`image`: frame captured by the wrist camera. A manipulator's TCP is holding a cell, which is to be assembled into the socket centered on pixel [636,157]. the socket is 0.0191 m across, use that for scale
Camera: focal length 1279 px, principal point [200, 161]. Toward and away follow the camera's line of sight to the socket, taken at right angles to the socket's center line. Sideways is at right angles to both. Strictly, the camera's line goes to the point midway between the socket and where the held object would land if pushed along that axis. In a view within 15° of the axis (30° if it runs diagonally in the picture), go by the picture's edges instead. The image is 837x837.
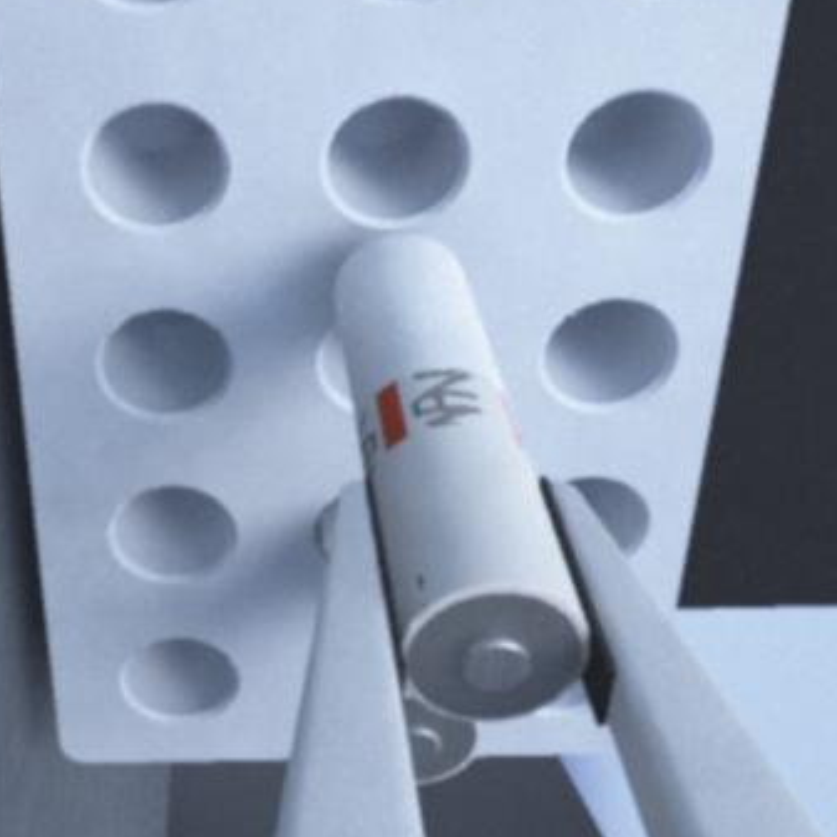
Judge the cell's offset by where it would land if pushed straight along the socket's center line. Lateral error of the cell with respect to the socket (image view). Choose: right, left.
Left
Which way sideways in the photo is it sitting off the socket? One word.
left
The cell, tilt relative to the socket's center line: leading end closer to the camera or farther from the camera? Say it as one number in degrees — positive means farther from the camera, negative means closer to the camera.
0
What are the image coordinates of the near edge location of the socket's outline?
[614, 101]
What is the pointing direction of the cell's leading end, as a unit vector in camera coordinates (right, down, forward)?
[0.00, -0.45, 0.89]
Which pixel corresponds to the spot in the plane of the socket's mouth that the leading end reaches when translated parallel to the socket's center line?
[392, 265]
